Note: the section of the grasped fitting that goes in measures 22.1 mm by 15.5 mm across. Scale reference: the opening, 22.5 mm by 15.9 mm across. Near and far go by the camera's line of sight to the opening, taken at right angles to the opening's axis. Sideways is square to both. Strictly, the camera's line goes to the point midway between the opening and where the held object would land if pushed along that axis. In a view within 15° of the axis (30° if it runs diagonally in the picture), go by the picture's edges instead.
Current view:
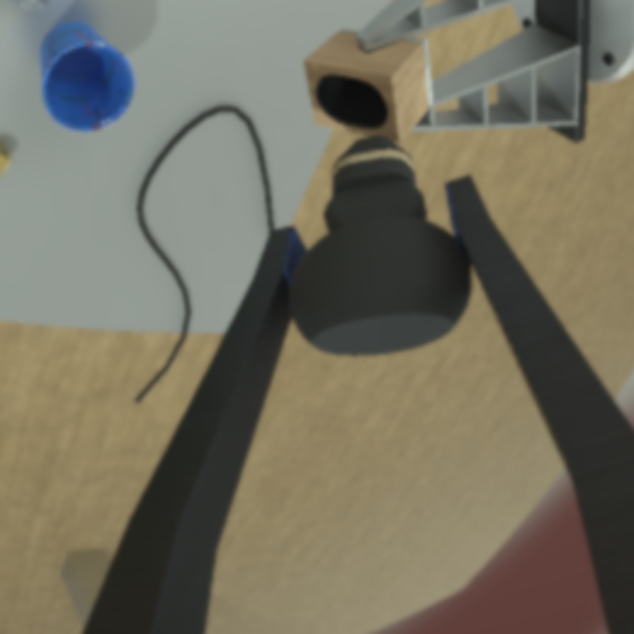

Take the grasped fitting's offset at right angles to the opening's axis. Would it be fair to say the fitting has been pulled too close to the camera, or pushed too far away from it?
pushed
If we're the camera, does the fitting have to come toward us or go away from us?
toward us
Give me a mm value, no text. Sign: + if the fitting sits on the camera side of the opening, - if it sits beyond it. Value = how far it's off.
-3.5
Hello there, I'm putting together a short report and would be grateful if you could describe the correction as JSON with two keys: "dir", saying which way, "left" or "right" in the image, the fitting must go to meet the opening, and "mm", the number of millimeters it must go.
{"dir": "left", "mm": 13.0}
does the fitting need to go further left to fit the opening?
yes
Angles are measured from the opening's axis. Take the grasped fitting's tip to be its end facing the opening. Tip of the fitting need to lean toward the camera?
Yes
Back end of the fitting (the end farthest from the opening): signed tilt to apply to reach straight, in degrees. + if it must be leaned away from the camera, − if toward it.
20°
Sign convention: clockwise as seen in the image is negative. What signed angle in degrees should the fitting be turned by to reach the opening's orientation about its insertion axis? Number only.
-4
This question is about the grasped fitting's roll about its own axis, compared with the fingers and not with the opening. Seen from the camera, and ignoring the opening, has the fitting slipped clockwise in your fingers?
Yes
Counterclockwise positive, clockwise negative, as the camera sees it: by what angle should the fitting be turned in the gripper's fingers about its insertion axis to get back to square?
8°
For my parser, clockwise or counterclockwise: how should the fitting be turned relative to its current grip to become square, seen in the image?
counterclockwise
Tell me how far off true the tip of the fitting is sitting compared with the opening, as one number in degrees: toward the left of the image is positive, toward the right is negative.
23°
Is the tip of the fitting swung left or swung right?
It's swung left.
